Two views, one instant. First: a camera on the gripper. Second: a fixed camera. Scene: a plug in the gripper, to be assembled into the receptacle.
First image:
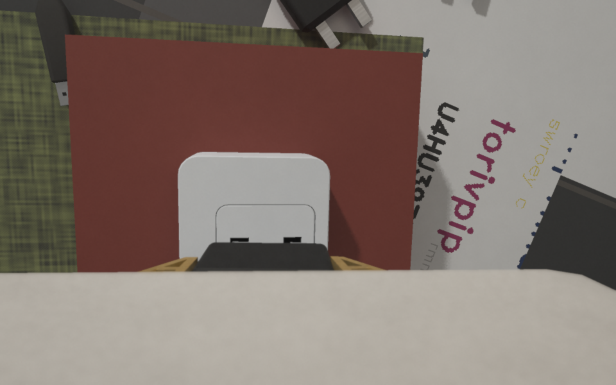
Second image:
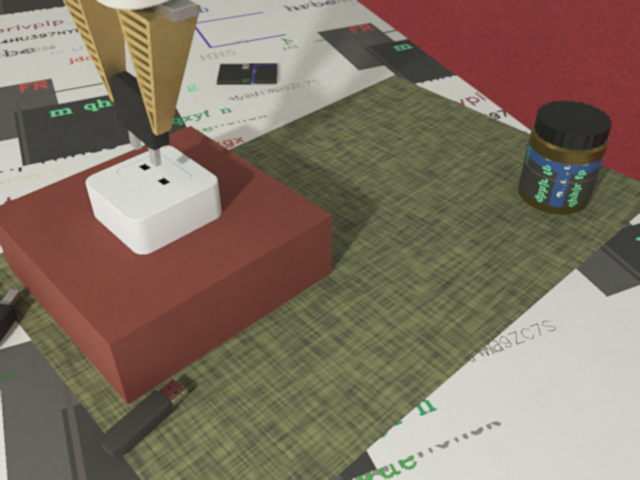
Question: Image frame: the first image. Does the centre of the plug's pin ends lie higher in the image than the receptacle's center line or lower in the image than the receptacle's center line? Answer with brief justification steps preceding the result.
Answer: Leading end at [269, 246], receptacle at [266, 243]
Gap along the axis ≈ 14.8 mm
Pushed straight in, it lands at [267, 237]
Its miss has a component of 6.1 px toward the top of the picture
Scale that way ≈ 2.33 px/mm
Offset = 6.1 / 2.33 = 2.6 mm
=> Higher
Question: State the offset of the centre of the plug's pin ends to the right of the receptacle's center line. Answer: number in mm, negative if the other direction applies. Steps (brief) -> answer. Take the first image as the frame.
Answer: Leading end at [269, 246], receptacle at [266, 243]
Gap along the axis ≈ 14.8 mm
Pushed straight in, it lands at [267, 237]
Its miss has a component of 1.5 px to the right
Scale that way ≈ 2.41 px/mm
Offset = 1.5 / 2.41 = 0.6 mm
=> 0.6
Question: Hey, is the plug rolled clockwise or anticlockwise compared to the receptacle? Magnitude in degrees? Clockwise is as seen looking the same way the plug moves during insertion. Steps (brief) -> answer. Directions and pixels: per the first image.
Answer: Across its leading end, its midline runs from [232, 246] to [306, 247]
Matched to the receptacle, that would run from [232, 246] to [306, 247]
So it's rolled about 0°
=> 0 degrees
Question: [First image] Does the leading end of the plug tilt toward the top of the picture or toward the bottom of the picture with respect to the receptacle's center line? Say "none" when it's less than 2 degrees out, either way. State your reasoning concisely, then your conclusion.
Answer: Leading end at [269, 246]
20 mm back along its center line: [267, 262]
If it were straight, that would be at [273, 262]
The difference has a component of 0.1 px toward the bottom of the picture
At about 2.85 px/mm, that's 0.1 / 2.85 = 0.0 mm
Its back end leans asin(0.0 / 20) = 0° that way
=> none
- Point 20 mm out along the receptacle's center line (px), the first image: [269, 257]
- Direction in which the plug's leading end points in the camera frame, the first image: [-0.04, -0.15, 0.99]
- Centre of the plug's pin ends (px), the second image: [146, 155]
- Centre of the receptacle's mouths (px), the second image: [154, 174]
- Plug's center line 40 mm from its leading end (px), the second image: [138, 98]
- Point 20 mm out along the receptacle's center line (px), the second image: [148, 146]
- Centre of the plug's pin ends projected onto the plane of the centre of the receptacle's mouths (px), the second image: [150, 175]
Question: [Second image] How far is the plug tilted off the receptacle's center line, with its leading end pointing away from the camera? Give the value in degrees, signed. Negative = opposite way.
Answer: 5
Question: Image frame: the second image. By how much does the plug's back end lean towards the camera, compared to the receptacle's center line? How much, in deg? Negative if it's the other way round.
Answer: 5
